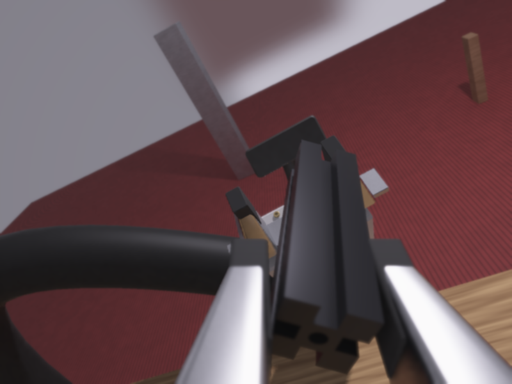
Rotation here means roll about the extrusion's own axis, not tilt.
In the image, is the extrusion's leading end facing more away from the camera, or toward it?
away

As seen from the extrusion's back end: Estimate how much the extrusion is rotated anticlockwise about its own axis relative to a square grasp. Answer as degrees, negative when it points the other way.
-12

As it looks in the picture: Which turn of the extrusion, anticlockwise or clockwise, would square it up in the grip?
anticlockwise

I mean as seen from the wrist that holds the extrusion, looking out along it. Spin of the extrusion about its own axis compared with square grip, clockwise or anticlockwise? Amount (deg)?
12 degrees clockwise
